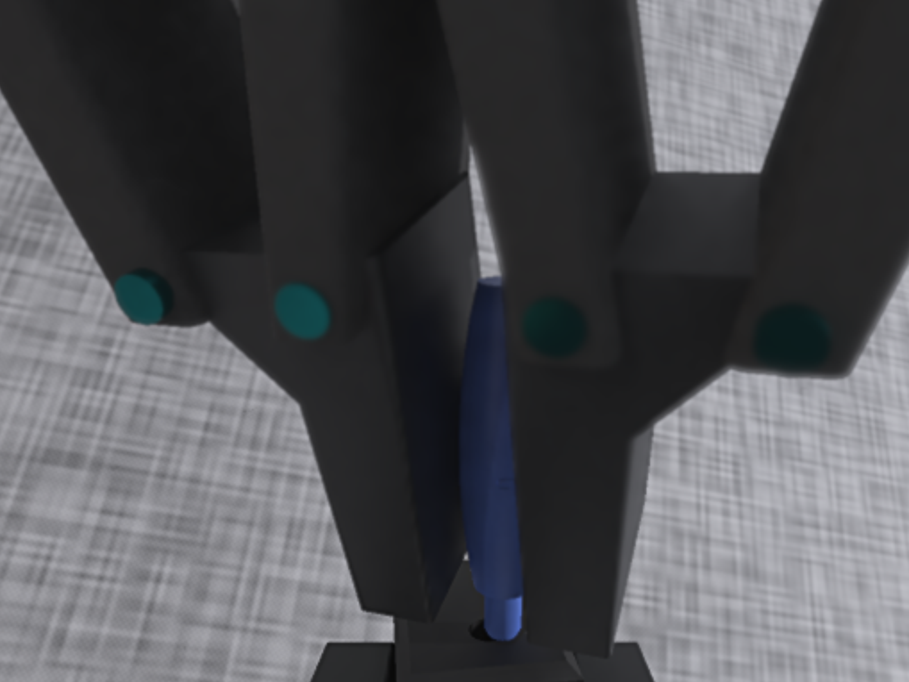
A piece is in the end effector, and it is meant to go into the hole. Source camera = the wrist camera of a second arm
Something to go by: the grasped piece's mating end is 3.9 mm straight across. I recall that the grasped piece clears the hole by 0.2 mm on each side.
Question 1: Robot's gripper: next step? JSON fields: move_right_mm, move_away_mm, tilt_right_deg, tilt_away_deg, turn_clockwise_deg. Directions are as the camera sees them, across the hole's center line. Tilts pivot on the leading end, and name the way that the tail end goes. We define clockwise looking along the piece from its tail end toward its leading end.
{"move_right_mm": -1.5, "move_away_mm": 0.6, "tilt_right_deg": -1, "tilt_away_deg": 0, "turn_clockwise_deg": 0}
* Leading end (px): [502, 631]
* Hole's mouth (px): [488, 629]
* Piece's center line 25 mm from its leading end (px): [507, 409]
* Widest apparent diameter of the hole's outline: 39 px
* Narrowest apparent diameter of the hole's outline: 23 px
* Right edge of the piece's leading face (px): [517, 632]
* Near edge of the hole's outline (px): [488, 641]
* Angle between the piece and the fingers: 15°
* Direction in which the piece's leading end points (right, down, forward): [-0.01, 0.97, 0.24]
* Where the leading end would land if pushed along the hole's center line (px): [502, 633]
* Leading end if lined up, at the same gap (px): [488, 628]
